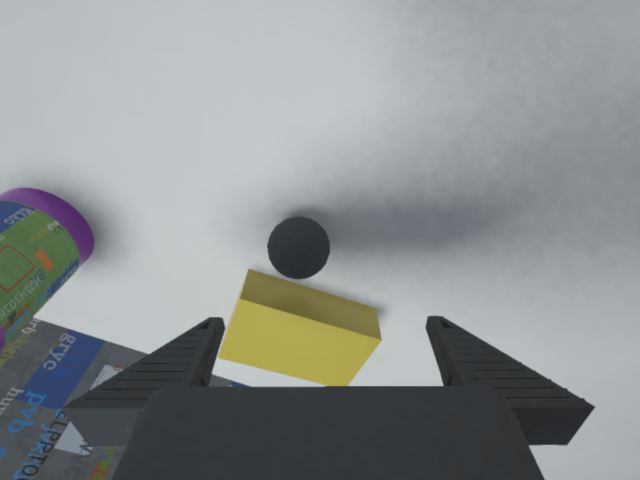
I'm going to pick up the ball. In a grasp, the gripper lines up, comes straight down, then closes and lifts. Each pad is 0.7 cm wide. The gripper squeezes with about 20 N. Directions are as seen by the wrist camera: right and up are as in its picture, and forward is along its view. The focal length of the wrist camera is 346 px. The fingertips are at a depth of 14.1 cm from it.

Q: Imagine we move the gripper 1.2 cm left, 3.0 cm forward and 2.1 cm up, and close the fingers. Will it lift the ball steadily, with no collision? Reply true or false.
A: false

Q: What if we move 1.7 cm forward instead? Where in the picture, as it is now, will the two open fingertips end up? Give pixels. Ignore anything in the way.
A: [234, 313] and [414, 312]

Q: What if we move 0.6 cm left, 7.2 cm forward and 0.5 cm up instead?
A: [247, 285] and [380, 285]

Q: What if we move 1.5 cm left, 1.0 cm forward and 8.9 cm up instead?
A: [195, 113] and [384, 111]

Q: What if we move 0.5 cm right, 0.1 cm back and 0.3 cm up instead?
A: [235, 316] and [439, 314]
